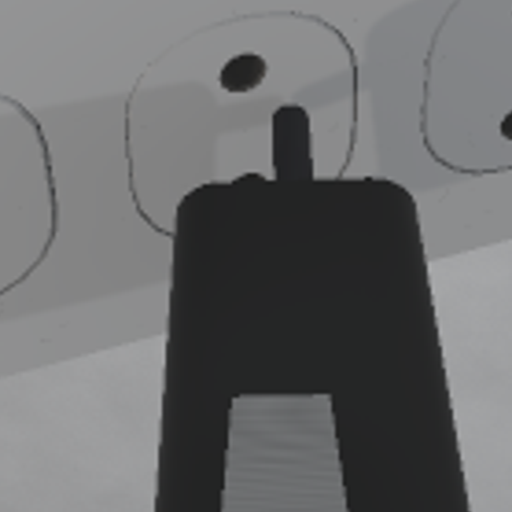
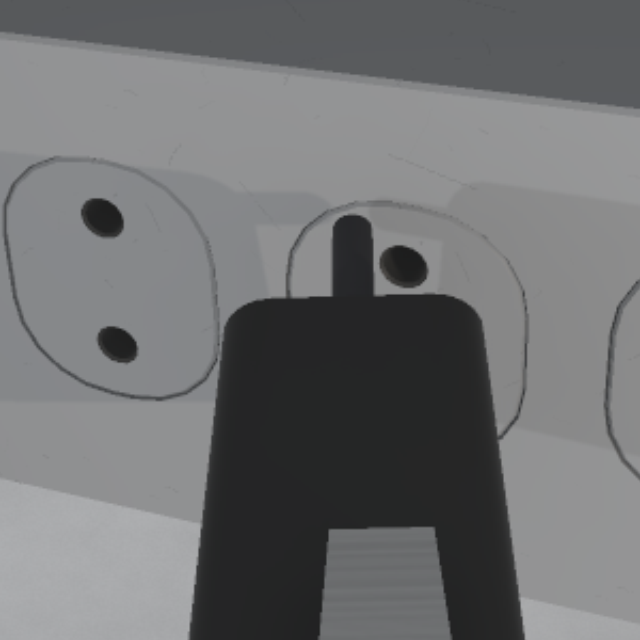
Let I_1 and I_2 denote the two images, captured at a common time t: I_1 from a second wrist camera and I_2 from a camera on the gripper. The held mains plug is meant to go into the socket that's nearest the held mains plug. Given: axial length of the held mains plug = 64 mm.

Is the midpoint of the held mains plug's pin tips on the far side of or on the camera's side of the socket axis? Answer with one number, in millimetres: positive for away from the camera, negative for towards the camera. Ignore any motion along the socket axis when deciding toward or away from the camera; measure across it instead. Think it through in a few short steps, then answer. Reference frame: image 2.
Image 2: tip at (355, 294), socket at (403, 334)
Image 1: tip at (291, 178), socket at (245, 133)
Let g be the gap along the axis, d the offset away from image 2's camera, and s the offset to the right in image 2
s ≈ -7.0 mm
In image 2 it looks -1.9 mm out along the axis: 0.65 g + 0.76 d + 0.03 s = -1.9
In image 1 it looks 7.3 mm out along the axis: 0.71 g - 0.56 d - 0.42 s = 7.3
Solving: g = 2.6 mm, d = -4.5 mm
Final answer: -4.5

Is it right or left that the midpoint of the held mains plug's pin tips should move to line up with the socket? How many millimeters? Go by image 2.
7.0 mm right

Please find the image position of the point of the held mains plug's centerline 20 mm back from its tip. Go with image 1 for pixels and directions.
(298, 301)

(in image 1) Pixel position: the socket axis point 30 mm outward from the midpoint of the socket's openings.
(334, 330)

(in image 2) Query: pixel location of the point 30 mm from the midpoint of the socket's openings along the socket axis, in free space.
(323, 524)

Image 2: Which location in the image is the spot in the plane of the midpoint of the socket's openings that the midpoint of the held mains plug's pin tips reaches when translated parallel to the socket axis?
(361, 281)

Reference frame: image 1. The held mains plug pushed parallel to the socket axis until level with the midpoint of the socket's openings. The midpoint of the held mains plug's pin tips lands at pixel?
(284, 164)
